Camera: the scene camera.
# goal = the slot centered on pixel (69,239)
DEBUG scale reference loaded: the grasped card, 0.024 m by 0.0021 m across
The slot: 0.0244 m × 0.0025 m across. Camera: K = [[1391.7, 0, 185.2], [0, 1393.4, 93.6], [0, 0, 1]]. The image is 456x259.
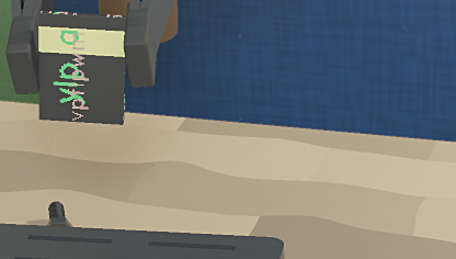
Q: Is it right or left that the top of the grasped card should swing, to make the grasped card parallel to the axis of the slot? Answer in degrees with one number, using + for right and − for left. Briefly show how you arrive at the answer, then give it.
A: Lower end at (81, 121)
30 mm back along its center line: (82, 21)
If it were straight, that would be at (72, 20)
The difference has a component of 9.7 px right
At about 3.64 px/mm, that's 9.7 / 3.64 = 2.7 mm
Its top leans asin(2.7 / 30) = 5° that way, so its lower end points left
So: -5
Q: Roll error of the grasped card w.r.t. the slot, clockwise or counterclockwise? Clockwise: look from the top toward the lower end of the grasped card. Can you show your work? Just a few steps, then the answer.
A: Across its lower end, its midline runs from (39, 118) to (123, 123)
Matched to the slot, that would run from (41, 116) to (122, 126)
So it's rolled about 8° counterclockwise
So: counterclockwise
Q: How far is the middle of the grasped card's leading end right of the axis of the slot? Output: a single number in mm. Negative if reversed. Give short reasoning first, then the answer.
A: Lower end at (81, 121), slot at (69, 239)
Gap along the axis ≈ 28.5 mm
Pushed straight in, it lands at (89, 211)
Its miss has a component of 22.0 px right
Scale that way ≈ 3.51 px/mm
Offset = 22.0 / 3.51 = 6.3 mm
So: 6.3
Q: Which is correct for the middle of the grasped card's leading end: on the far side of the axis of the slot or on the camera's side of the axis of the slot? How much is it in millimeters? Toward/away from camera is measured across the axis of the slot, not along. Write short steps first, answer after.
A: Lower end at (81, 121), slot at (69, 239)
Gap along the axis ≈ 28.5 mm
Pushed straight in, it lands at (89, 211)
Its miss has a component of 25.7 px away from the camera
Scale that way ≈ 1.57 px/mm
Offset = 25.7 / 1.57 = 16.4 mm
So: far side, 16.4 mm
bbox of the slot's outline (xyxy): [26, 235, 113, 243]
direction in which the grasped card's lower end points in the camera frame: [-0.04, 0.93, 0.38]
